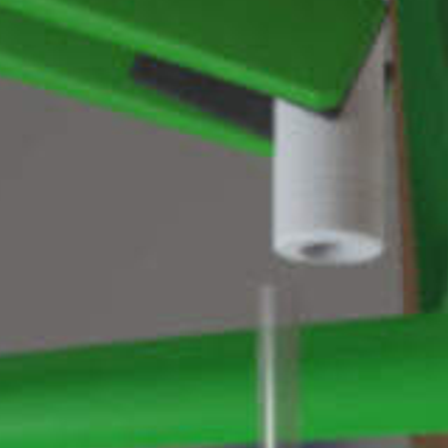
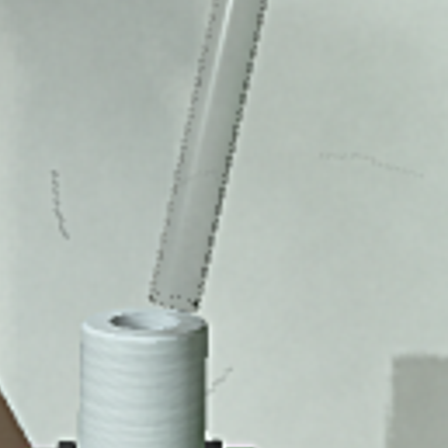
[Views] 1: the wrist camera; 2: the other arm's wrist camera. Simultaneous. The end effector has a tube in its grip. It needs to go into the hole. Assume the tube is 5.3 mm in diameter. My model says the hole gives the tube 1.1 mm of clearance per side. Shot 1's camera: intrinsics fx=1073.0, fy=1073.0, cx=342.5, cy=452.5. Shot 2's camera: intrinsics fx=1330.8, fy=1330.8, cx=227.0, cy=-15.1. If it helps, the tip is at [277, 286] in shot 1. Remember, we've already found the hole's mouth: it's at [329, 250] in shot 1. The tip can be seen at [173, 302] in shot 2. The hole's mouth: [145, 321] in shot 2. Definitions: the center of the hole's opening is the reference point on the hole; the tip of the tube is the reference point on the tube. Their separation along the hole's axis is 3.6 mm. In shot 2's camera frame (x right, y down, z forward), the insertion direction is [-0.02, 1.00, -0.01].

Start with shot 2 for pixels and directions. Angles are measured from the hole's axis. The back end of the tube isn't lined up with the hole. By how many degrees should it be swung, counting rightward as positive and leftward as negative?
-11°
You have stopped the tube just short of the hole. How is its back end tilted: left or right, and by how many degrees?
Right, 11°
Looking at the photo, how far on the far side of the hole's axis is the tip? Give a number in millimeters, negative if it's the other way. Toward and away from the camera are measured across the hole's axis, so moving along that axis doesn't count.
-6.9
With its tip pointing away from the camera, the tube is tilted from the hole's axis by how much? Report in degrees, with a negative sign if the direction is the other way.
1
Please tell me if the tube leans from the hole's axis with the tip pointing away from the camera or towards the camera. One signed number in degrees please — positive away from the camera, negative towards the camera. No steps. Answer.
1
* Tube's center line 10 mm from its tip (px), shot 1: [278, 366]
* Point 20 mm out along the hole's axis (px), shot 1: [328, 412]
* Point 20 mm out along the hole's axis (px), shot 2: [149, 132]
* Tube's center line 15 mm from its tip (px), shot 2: [205, 157]
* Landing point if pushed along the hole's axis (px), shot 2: [173, 338]
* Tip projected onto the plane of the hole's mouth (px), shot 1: [278, 258]
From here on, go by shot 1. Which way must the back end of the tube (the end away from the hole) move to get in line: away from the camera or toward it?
Toward it
